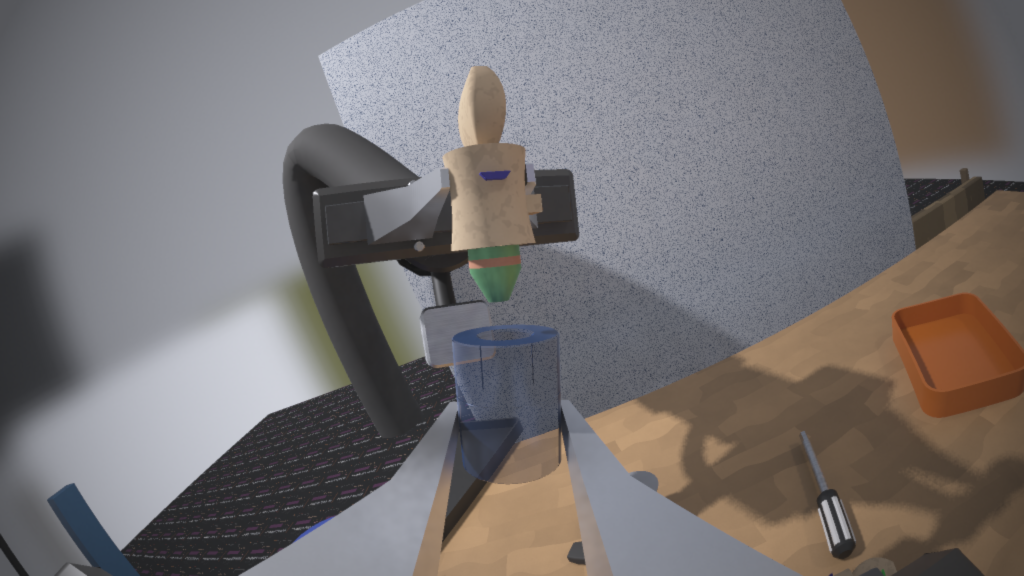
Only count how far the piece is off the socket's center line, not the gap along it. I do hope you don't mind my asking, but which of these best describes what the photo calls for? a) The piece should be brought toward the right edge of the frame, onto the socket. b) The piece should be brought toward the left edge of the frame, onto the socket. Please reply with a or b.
a
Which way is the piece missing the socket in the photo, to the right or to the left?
It's missing it to the left.
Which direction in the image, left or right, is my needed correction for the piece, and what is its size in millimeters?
Right, 1.3 mm
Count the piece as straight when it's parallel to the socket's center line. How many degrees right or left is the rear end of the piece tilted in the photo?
2.8° left.
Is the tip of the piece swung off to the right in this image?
Yes.
